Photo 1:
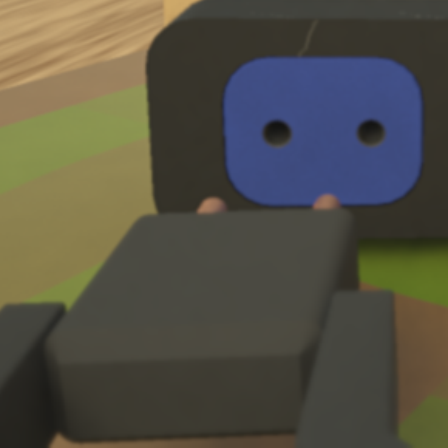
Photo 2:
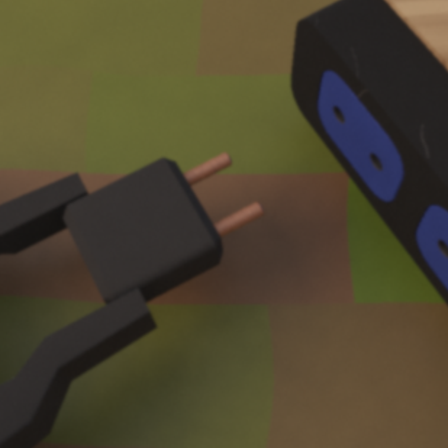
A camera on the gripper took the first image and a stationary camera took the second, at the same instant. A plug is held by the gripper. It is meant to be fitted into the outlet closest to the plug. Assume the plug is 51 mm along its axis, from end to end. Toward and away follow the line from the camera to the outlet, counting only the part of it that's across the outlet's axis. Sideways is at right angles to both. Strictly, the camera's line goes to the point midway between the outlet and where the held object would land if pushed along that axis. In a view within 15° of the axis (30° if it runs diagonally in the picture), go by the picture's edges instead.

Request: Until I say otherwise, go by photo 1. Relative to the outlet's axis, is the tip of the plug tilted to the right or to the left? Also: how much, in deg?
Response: 2 degrees right

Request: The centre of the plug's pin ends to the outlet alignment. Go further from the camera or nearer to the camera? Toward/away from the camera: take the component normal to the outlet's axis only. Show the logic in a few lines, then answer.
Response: Photo 1: tip at (271, 207), outlet at (324, 133)
Photo 2: tip at (245, 182), outlet at (357, 137)
Let g be the gap along the axis, d the offset away from photo 1's camera, and s the offset to the right in photo 1
s ≈ -4.4 mm
In photo 1 it looks 14.2 mm out along the axis: 0.35 g + 0.94 d + 0.03 s = 14.2
In photo 2 it looks 34.0 mm out along the axis: 0.92 g + 0.38 d - 0.01 s = 34.0
Solving: g = 36.2 mm, d = 1.8 mm
Final answer: nearer

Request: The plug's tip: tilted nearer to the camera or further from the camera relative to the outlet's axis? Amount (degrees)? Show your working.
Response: If it were straight, the plug would be seen about 25° from end-on
It's seen about 28° from end-on
Its back end leans 28 - 25 = 3° further from the camera, so its tip points nearer to the camera
Final answer: 3 degrees nearer

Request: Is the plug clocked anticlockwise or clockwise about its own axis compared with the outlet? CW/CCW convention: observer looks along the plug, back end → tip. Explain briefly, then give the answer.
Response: Across its tip, its midline runs from (202, 209) to (340, 204)
Matched to the outlet, that would run from (202, 206) to (340, 207)
So it's rolled about 2° anticlockwise
Final answer: anticlockwise

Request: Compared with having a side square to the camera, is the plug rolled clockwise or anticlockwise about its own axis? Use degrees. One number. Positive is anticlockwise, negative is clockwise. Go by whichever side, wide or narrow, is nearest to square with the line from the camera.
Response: +27
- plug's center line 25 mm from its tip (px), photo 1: (236, 282)
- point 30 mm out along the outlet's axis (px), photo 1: (305, 191)
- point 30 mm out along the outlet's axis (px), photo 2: (271, 185)
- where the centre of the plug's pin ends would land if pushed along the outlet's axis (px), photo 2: (347, 126)
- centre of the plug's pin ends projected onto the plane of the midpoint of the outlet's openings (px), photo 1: (300, 134)

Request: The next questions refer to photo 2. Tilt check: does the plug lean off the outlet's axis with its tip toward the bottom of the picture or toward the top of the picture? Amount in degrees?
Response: 1 degree down

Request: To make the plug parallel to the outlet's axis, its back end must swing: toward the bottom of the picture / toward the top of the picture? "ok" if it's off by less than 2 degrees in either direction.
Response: ok
